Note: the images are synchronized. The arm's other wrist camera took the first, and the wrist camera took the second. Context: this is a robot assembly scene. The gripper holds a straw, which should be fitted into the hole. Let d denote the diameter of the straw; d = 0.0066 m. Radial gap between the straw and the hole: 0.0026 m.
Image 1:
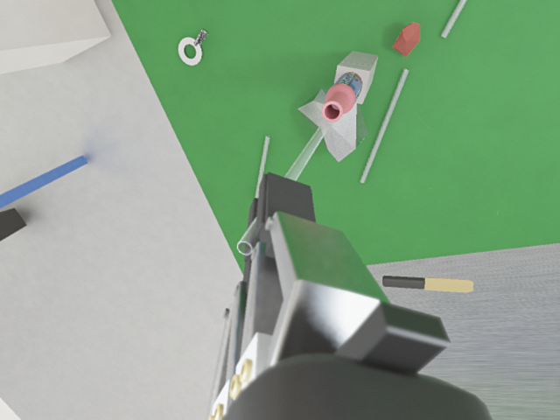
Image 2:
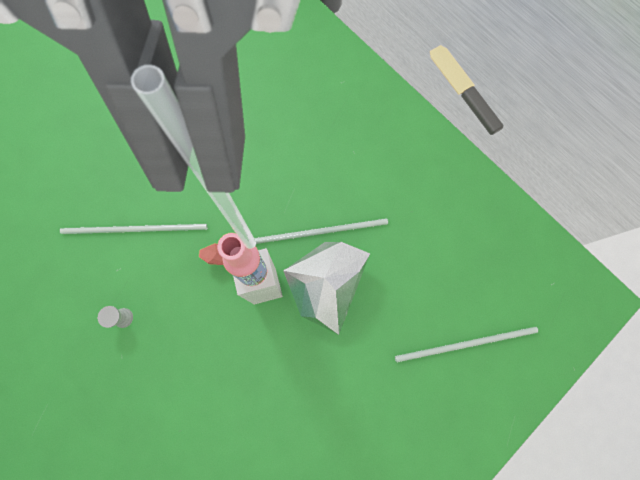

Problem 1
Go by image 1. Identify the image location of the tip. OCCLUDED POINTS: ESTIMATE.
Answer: (322, 130)

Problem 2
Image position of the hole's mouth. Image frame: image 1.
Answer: (332, 111)

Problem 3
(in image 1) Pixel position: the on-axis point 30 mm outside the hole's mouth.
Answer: (324, 122)

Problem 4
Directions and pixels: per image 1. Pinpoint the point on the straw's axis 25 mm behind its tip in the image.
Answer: (315, 140)

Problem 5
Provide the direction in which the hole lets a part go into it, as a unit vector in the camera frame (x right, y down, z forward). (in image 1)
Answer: [0.29, -0.48, 0.83]

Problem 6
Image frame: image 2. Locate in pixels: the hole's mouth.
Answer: (231, 246)

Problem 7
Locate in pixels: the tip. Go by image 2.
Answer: (250, 243)

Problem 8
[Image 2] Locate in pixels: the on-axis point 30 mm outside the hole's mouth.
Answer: (221, 234)

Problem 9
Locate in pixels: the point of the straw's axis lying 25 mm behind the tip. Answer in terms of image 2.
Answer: (243, 232)

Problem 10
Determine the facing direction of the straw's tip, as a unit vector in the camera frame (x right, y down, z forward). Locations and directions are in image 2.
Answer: [-0.03, 0.22, 0.98]

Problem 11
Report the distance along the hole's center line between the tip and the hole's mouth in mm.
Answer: 10.7 mm

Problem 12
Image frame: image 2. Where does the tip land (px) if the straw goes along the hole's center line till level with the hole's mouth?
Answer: (252, 246)

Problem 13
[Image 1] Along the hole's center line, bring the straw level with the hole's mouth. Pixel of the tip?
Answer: (324, 126)

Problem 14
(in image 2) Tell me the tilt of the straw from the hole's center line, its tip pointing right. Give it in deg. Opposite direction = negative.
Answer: 0

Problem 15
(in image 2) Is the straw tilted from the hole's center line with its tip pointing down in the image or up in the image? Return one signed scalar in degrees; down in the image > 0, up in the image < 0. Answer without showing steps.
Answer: 0

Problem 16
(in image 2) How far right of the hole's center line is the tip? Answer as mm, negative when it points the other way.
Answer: +12.6

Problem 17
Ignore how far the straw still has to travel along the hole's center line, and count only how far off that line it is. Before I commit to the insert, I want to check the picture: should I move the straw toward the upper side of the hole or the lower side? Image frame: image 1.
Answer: Move it toward the upper side in the picture.

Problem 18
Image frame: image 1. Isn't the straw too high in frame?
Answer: No
